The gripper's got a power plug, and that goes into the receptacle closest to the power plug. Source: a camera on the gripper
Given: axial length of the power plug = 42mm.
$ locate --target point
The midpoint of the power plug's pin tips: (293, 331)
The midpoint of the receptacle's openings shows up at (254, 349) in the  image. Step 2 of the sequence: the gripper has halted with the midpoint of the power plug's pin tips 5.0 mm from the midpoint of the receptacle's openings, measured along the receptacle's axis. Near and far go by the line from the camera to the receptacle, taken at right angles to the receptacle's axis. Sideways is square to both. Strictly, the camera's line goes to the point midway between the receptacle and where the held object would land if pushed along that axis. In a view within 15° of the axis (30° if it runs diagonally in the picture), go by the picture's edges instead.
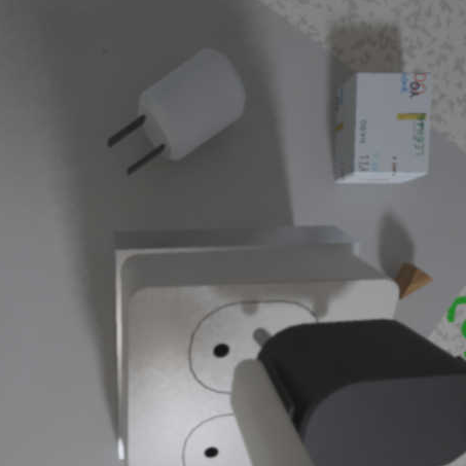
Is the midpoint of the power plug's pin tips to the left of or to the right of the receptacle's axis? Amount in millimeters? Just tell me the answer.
right, 11.2 mm
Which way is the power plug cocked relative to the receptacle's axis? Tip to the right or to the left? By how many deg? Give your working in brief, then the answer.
Tip at (293, 331)
30 mm back along its center line: (359, 393)
If it were straight, that would be at (347, 398)
The difference has a component of 12.6 px to the right
At about 4.99 px/mm, that's 12.6 / 4.99 = 2.5 mm
Its back end leans asin(2.5 / 30) = 5° that way, so its tip points to the left
Answer: left, 5°
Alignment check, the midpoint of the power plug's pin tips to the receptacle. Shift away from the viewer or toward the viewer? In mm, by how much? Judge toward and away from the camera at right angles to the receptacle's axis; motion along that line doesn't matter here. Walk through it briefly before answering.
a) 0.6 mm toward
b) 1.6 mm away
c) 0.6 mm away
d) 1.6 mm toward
Tip at (293, 331), receptacle at (254, 349)
Gap along the axis ≈ 5.0 mm
Pushed straight in, it lands at (286, 323)
Its miss has a component of 4.9 px toward the viewer
Scale that way ≈ 3.0 px/mm
Offset = 4.9 / 3.0 = 1.6 mm
Answer: b
